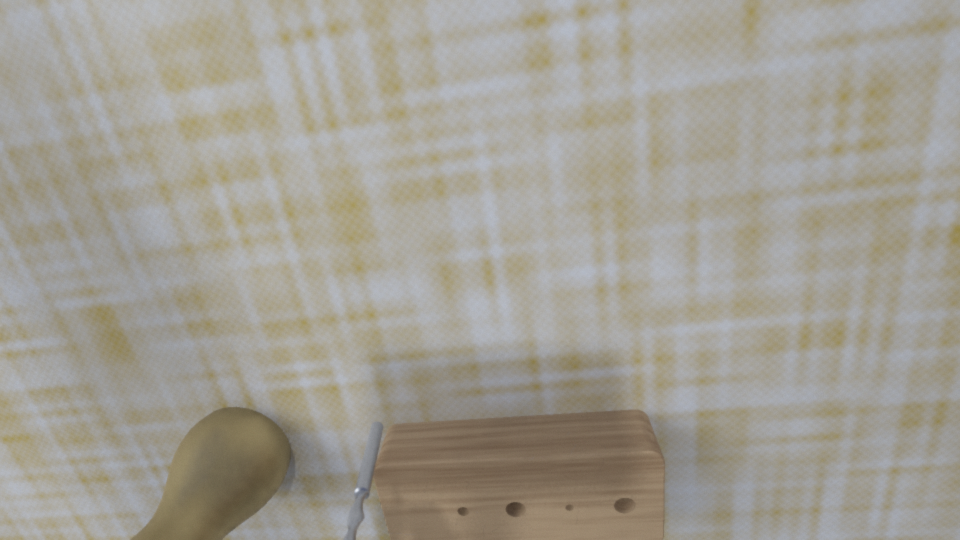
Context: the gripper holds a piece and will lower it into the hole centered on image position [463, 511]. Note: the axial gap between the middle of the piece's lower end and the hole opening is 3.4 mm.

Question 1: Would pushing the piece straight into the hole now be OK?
Not yet. Tilt the piece's tail end 6° left and 9° away from the camera, pivoting on its leading end. Move the piece 28 mm right and 27 mm away from the camera. Then slide it straight in.
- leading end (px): [377, 426]
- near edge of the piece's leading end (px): [378, 420]
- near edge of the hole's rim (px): [464, 507]
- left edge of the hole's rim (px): [457, 510]
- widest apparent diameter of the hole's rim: 12 px
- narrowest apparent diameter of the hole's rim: 9 px
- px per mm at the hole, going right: 3.4
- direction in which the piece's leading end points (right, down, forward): [-0.05, -0.26, 0.96]
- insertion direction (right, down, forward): [0.08, -0.39, 0.92]
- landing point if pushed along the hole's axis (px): [380, 417]
